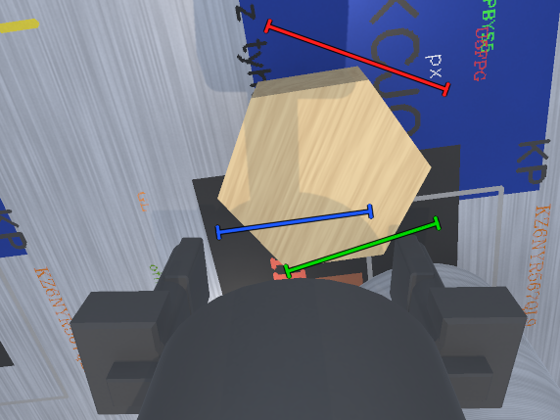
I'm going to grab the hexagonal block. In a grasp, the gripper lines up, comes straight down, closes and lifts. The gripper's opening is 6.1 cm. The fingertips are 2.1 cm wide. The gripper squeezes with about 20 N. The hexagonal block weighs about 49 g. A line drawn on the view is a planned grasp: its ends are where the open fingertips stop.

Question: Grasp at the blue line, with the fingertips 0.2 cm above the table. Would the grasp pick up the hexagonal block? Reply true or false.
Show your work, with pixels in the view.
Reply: Open fingertips: [218, 232] and [370, 211]
Way in: a finger hits the hexagonal block at [395, 209].
Answer: false
